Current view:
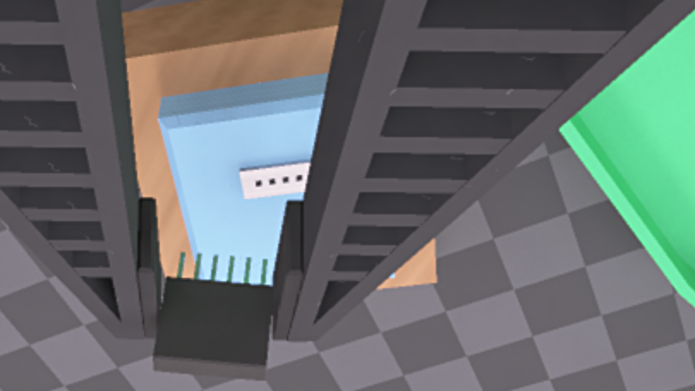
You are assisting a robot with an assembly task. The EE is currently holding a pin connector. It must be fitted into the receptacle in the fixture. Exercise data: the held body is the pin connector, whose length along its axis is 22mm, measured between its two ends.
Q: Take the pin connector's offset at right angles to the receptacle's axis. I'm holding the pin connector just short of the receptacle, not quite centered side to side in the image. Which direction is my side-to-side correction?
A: Rightward.

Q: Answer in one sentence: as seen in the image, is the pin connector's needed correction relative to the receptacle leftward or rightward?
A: Its needed correction is rightward.

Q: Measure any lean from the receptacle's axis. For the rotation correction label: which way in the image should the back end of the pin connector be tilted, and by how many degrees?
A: Right, 3°

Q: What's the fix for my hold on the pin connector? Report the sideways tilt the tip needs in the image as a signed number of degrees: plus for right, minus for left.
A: -3°

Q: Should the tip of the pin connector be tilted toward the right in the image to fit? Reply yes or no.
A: no

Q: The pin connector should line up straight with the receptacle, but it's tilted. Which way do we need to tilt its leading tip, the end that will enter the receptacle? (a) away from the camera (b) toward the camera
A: a

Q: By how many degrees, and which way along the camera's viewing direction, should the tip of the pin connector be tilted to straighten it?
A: 7° away from the camera

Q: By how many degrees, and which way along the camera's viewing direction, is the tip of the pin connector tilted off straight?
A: 7° toward the camera

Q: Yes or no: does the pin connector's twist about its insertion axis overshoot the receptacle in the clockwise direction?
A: Yes

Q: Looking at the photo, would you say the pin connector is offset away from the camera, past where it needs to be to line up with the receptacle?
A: No

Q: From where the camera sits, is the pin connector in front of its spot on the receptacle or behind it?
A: in front

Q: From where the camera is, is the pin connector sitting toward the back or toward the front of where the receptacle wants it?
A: front
